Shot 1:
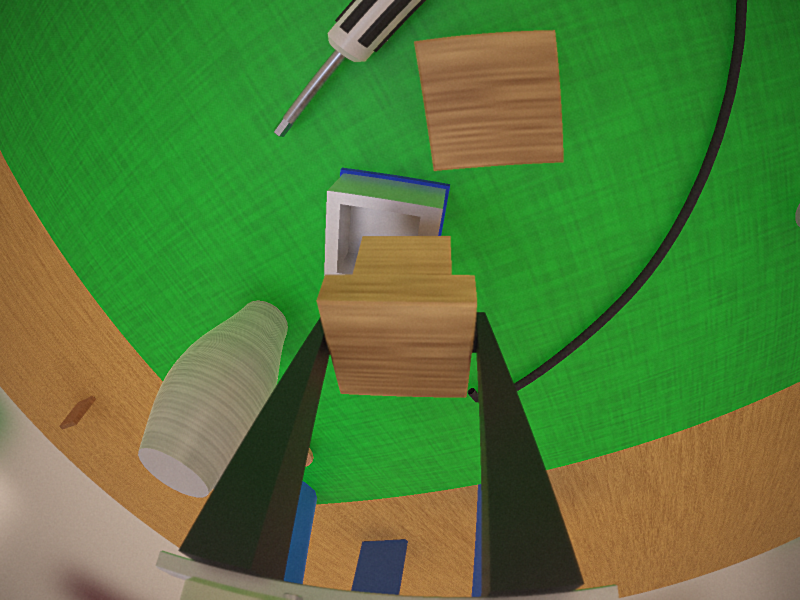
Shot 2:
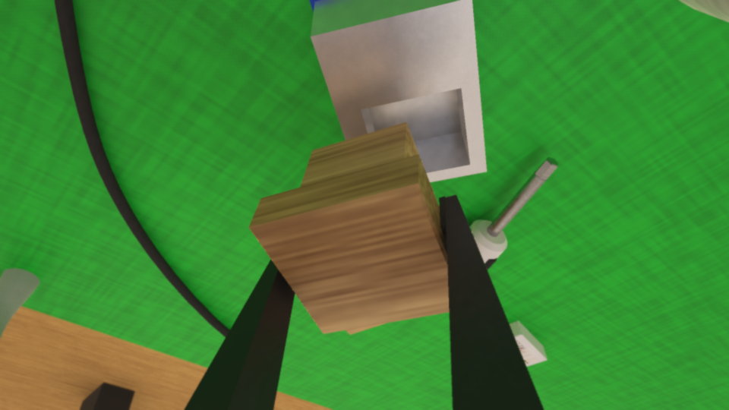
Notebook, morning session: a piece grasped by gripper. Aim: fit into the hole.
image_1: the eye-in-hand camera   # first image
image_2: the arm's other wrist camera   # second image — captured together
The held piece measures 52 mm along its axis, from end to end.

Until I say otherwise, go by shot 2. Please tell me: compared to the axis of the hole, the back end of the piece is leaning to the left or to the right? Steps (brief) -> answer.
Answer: Leading end at (376, 176)
50 mm back along its center line: (363, 266)
If it were straight, that would be at (381, 278)
The difference has a component of 15.8 px to the left
At about 3.08 px/mm, that's 15.8 / 3.08 = 5.1 mm
Its back end leans asin(5.1 / 50) = 6° that way, so its leading end points to the right
Final answer: Left
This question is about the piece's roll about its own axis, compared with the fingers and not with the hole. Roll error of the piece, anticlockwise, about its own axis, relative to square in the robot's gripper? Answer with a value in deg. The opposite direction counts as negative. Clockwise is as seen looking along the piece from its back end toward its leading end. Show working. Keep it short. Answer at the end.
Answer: Across its leading end, its midline runs from (332, 188) to (422, 163)
Square in the fingers, that would run from (333, 189) to (422, 162)
So it's rolled about 2° clockwise
Final answer: -2
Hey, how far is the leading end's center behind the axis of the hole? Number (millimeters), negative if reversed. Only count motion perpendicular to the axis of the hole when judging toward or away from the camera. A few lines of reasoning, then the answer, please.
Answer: Shot 2: leading end at (376, 176), hole at (418, 138)
Shot 1: leading end at (407, 270), hole at (376, 246)
Let g be the gap along the axis, d the offset away from shot 2's camera, and s the offset to the right in shot 2
s ≈ -18.6 mm
In shot 2 it looks 11.8 mm out along the axis: 0.62 g + 0.79 d + 0.06 s = 11.8
In shot 1 it looks 4.4 mm out along the axis: 0.49 g - 0.86 d + 0.15 s = 4.4
Solving: g = 18.2 mm, d = 2.0 mm
Final answer: 2.0
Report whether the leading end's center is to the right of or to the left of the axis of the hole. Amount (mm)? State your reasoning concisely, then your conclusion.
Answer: Leading end at (376, 176), hole at (418, 138)
Gap along the axis ≈ 18.4 mm
Pushed straight in, it lands at (374, 147)
Its miss has a component of 44.2 px to the left
Scale that way ≈ 2.37 px/mm
Offset = 44.2 / 2.37 = 18.6 mm
Final answer: Left, 18.6 mm
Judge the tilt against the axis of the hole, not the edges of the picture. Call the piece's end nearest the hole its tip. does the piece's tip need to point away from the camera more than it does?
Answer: no
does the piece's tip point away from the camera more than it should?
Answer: yes
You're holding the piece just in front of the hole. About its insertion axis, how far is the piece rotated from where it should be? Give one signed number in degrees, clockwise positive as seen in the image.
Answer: -9°
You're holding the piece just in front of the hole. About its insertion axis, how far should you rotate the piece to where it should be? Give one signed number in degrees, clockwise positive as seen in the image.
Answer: +9°
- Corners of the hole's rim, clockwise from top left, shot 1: (340, 203), (420, 216), (409, 285), (336, 272)
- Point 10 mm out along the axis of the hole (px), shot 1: (372, 255)
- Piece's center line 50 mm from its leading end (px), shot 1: (399, 352)
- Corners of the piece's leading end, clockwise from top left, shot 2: (312, 150), (406, 121), (437, 200), (350, 222)
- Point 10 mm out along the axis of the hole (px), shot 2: (420, 153)
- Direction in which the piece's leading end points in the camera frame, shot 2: [0.10, -0.62, 0.77]
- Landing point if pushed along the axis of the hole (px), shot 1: (412, 252)
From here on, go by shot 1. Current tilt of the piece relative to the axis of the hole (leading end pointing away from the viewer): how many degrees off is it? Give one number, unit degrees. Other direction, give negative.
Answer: -6
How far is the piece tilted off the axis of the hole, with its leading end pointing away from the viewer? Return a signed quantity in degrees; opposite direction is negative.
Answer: -6
